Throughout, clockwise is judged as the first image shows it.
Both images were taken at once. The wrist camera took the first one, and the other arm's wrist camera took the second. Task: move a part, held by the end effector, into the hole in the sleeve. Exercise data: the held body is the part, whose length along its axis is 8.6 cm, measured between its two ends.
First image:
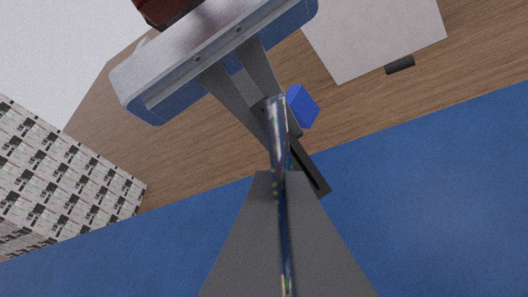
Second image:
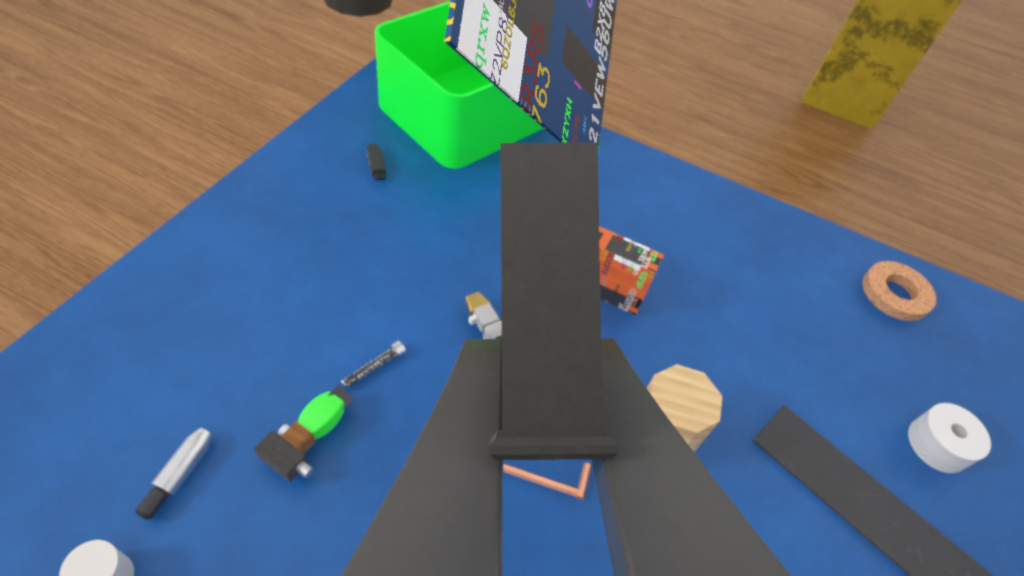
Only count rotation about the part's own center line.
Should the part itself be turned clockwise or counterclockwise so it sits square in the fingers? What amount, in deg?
8° clockwise
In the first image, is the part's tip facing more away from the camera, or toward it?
Away
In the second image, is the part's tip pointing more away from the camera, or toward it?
Toward
